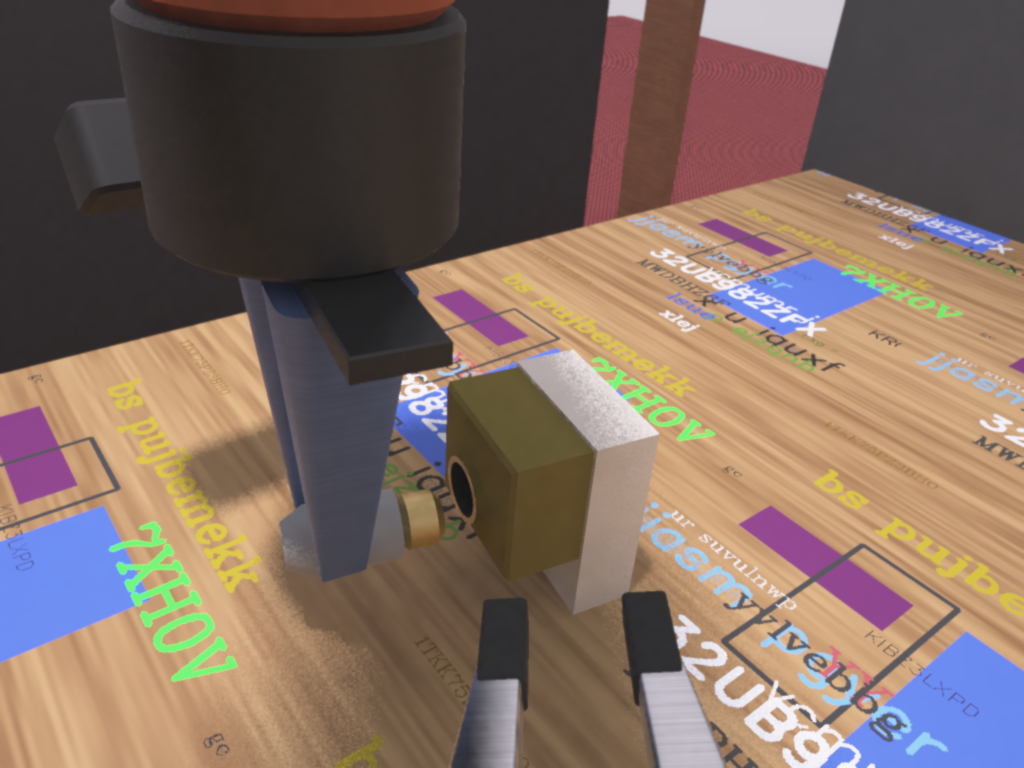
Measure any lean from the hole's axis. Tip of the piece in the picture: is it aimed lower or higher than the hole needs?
lower

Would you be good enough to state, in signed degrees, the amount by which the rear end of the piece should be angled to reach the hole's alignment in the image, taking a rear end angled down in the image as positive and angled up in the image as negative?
+5°

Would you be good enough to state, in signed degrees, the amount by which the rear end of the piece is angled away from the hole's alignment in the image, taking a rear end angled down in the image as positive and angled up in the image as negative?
-5°

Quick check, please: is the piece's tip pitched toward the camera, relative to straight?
Yes

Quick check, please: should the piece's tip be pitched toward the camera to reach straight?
No

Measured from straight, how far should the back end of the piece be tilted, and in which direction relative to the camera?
5°, toward the camera

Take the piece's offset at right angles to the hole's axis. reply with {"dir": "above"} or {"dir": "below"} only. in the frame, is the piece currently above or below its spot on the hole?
{"dir": "below"}
